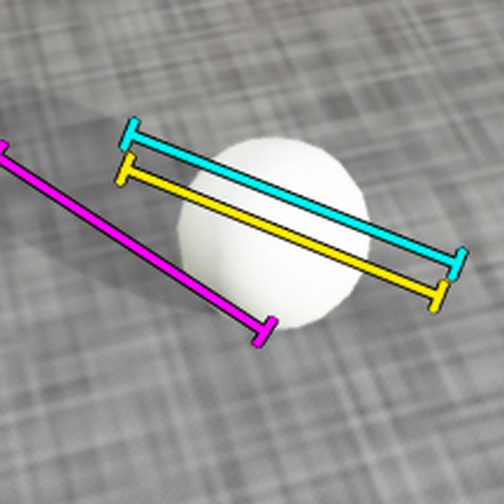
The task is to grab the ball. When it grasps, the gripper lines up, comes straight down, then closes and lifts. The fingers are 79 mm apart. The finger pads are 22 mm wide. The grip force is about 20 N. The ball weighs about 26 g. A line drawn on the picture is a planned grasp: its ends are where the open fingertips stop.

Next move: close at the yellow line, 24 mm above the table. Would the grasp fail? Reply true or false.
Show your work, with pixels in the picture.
Open fingertips: (125, 169) and (438, 296)
Way in: clear.
The fingers overlap it by 20 mm from their tips.
Width at the pads: 42 mm
Once gripped, the pads press on it about 10° from head-on.
Weight: about 26 g
Center of mass: (273, 232), 1 mm horizontally from the middle of where it's gripped
The pads can hold that.
Answer: false
